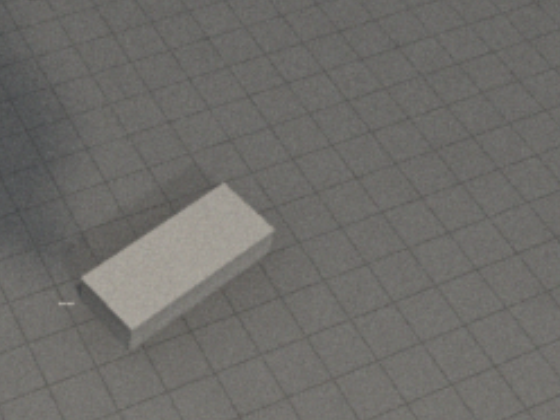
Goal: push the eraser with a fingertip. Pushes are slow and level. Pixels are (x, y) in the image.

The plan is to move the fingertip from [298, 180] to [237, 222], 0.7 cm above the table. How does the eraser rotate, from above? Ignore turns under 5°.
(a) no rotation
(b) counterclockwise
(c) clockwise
a
